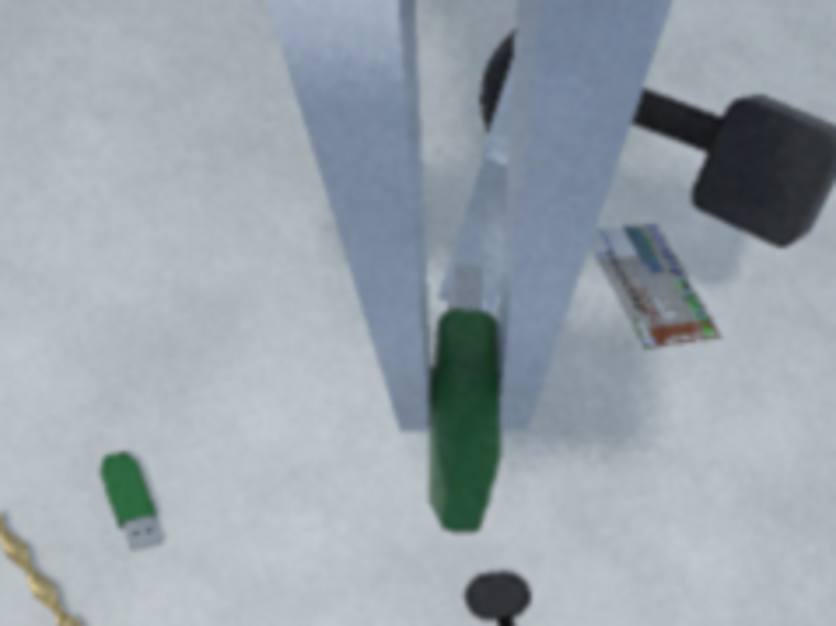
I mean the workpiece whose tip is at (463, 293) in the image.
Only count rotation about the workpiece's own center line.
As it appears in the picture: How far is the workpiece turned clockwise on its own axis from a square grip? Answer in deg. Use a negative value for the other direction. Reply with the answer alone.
7.4
